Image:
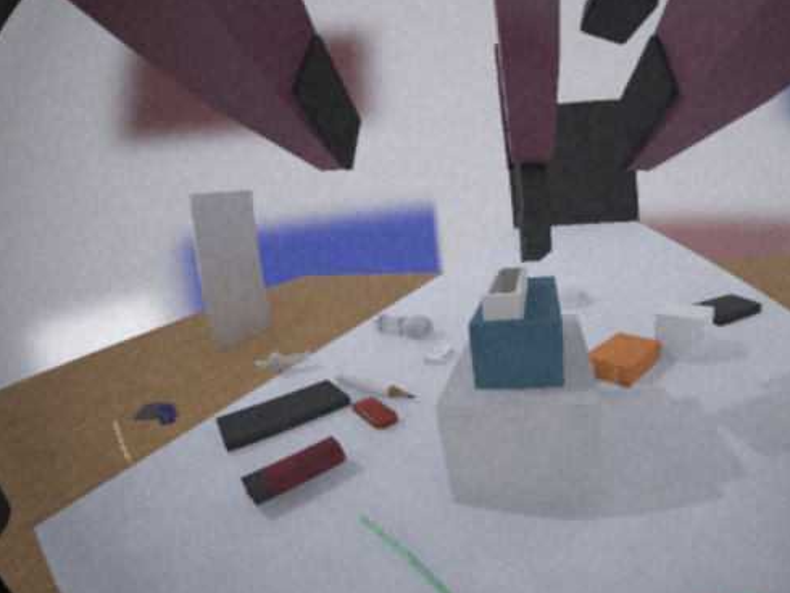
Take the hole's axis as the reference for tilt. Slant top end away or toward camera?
toward
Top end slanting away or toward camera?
away
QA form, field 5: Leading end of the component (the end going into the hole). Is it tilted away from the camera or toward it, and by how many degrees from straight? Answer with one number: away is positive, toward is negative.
-15°
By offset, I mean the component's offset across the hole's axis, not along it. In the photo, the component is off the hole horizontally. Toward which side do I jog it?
The left side
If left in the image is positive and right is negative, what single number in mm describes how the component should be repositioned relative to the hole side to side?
+14.7 mm
